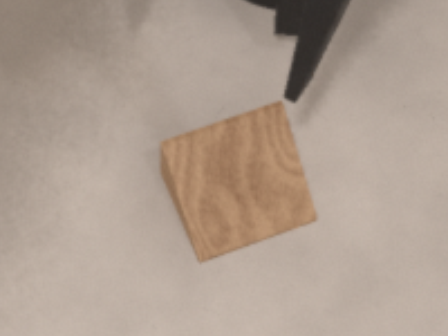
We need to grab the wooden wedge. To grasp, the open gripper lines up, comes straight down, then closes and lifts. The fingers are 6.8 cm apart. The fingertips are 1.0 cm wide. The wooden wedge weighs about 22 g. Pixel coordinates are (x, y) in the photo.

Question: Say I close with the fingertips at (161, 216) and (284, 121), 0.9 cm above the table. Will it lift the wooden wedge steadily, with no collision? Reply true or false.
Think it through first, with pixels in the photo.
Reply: Way in: clear.
The fingers overlap it by 1.8 cm from their tips.
Width at the pads: 5.6 cm
Once gripped, the pads press on it about 10° from head-on.
Weight: about 22 g
Center of mass: (233, 174), 0.8 cm horizontally from the middle of where it's gripped
The pads can hold that.
Answer: true
